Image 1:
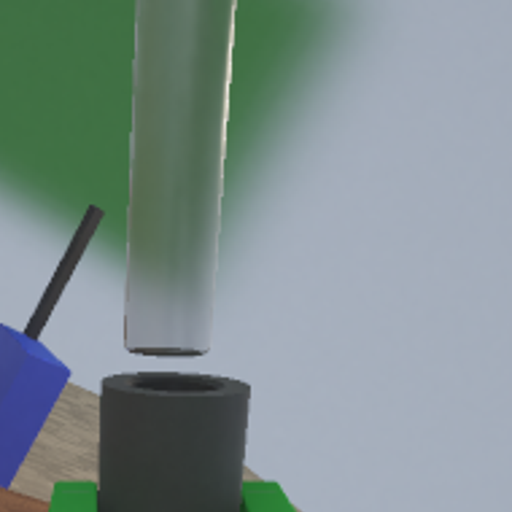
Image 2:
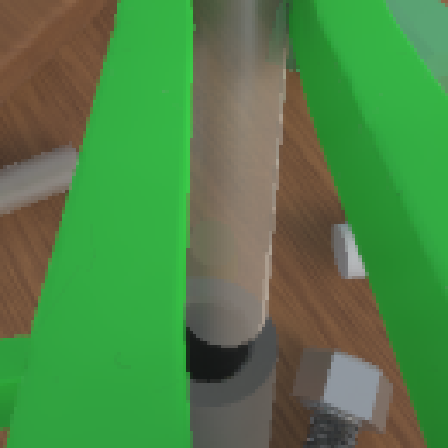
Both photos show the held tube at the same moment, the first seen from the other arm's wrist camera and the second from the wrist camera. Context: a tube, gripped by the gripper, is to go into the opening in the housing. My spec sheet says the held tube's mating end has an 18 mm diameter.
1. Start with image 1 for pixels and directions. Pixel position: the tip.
(166, 351)
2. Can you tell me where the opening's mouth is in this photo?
(174, 383)
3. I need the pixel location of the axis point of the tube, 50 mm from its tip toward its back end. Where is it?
(181, 83)
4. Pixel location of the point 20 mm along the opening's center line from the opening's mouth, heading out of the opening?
(180, 282)
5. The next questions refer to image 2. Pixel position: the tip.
(223, 310)
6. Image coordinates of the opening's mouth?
(205, 337)
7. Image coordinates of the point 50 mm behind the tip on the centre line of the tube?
(231, 132)
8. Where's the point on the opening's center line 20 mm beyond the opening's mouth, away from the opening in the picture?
(207, 273)
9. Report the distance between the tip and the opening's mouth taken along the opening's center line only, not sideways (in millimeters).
6 mm
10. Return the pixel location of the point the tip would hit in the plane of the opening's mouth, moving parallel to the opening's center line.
(222, 328)
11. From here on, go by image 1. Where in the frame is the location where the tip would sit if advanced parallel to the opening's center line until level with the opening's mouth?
(165, 379)
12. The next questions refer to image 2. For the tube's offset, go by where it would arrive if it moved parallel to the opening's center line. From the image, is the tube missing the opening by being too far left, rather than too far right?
No
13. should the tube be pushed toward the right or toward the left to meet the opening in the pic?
toward the left
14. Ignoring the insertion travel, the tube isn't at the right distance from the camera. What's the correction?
Bring it closer to the camera.
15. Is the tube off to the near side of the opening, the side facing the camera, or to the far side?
far
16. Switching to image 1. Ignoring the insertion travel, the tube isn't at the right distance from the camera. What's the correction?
Bring it closer to the camera.
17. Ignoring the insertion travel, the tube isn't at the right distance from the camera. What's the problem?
It's too far from the camera.
